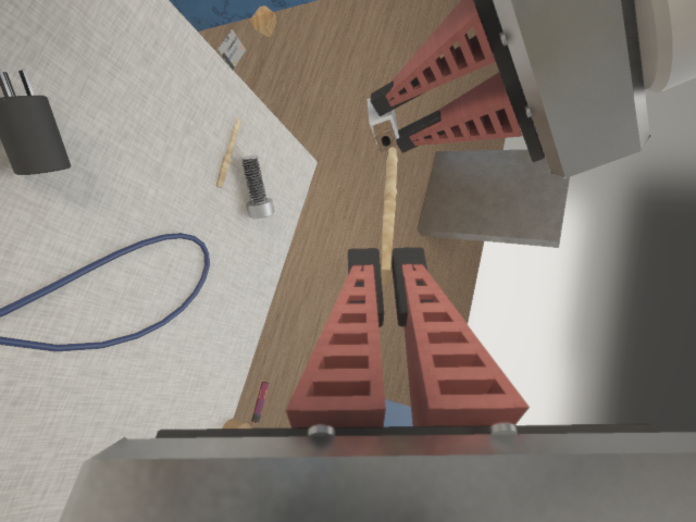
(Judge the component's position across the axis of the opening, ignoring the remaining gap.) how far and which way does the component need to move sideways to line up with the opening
2.4 mm left

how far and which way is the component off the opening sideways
2.4 mm right

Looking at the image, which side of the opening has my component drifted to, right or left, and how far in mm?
Right, 2.4 mm

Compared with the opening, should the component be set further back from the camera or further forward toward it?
Further back

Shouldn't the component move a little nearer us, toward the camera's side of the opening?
No

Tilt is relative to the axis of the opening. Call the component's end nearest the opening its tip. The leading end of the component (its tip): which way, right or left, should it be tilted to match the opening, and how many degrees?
Left, 6°

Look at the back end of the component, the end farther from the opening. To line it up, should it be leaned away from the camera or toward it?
Away

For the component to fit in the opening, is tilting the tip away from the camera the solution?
No

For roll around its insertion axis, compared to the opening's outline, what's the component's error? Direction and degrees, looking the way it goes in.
Clockwise 20°

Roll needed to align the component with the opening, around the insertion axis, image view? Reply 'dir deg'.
ccw 20
